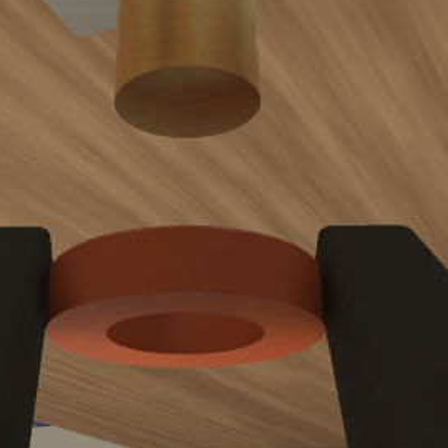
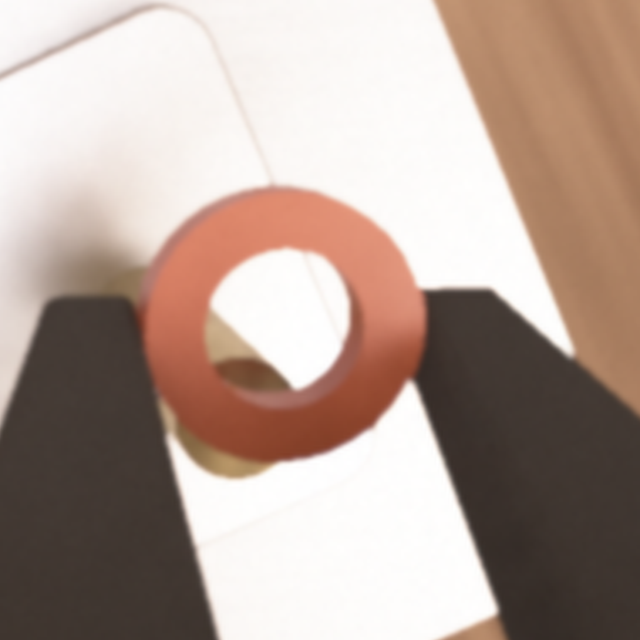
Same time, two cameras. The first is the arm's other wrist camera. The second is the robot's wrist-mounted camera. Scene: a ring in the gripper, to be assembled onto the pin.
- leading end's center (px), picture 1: (184, 273)
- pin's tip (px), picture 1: (187, 104)
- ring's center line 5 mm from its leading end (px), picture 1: (184, 332)
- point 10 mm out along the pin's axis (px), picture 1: (189, 220)
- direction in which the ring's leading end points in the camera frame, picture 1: [0.00, -0.86, 0.51]
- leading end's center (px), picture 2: (270, 317)
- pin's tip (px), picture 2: (238, 419)
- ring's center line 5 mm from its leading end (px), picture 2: (284, 329)
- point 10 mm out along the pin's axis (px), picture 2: (264, 447)
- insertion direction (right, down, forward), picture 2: [-0.01, -0.21, 0.98]
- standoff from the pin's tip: 10.3 mm
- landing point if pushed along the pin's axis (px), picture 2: (243, 295)
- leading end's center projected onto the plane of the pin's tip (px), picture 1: (182, 166)
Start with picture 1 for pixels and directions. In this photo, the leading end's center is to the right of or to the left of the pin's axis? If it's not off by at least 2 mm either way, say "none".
none
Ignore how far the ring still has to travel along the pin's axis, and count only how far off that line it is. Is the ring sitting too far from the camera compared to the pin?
Yes
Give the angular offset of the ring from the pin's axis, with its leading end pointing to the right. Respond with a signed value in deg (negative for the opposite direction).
0
